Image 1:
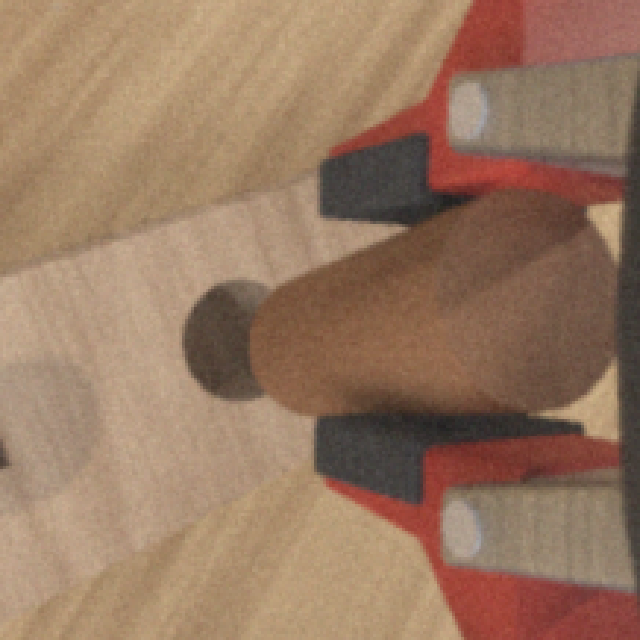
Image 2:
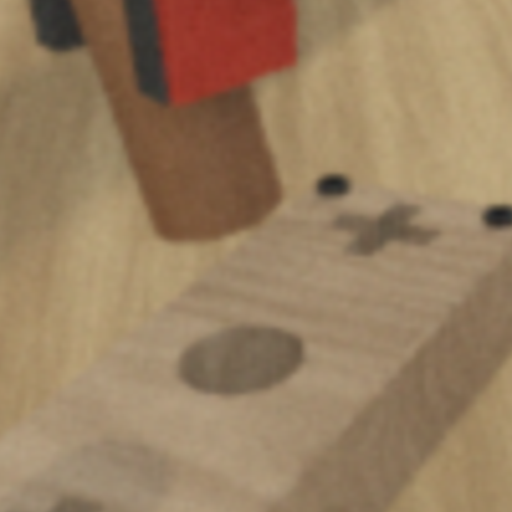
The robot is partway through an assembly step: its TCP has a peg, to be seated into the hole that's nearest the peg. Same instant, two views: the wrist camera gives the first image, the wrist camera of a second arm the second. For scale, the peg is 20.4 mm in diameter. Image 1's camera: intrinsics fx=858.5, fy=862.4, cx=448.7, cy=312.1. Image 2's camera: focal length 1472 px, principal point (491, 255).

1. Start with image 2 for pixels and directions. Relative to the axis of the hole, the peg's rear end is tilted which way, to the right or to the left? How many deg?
9° left
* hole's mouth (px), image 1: (242, 340)
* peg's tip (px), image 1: (318, 345)
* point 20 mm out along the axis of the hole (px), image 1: (297, 344)
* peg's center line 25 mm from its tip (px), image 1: (396, 328)
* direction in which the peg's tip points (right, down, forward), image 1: [-0.50, 0.11, 0.86]
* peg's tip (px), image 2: (219, 210)
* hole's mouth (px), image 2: (241, 359)
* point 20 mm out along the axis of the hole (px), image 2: (225, 250)
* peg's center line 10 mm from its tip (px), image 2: (199, 151)
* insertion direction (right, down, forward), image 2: [0.04, 0.87, 0.48]
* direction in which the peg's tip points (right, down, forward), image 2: [0.20, 0.86, 0.47]
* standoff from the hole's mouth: 2.69 cm
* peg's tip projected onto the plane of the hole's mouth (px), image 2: (240, 359)
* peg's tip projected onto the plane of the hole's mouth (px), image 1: (242, 340)
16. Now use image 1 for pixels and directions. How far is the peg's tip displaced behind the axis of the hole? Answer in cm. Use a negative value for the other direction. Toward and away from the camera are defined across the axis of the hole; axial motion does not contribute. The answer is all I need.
0.00
